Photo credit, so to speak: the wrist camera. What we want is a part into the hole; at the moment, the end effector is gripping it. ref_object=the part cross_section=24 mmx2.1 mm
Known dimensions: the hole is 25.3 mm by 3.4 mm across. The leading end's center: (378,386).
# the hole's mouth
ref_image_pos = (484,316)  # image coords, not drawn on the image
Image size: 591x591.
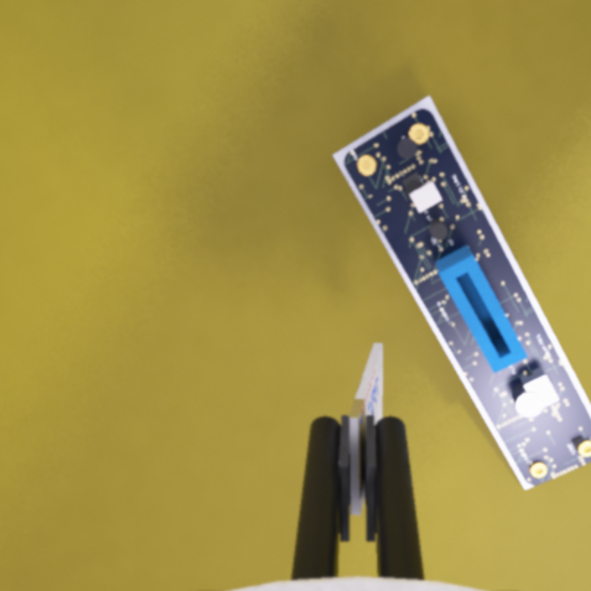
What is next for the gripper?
Tilt the part's back end 7 degrees right and 5 degrees closer to the camera, pivoting on its leading end. Roll it 31 degrees counterclockwise, as seen from its back end. Shift the part 29 mm right and 9 mm closer to the camera. Then guide it straight in.

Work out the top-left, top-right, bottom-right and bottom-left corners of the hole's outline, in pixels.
(455,278), (467,271), (511,352), (499,358)

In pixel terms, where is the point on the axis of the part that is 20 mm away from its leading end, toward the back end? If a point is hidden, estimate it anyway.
(364,433)

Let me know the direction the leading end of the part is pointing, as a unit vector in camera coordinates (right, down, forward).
[0.18, -0.40, 0.90]

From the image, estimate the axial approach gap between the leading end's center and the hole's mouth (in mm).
15

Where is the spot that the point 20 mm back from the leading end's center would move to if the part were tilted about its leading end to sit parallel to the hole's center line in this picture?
(375,425)

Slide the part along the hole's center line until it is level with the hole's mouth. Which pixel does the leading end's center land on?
(380,363)
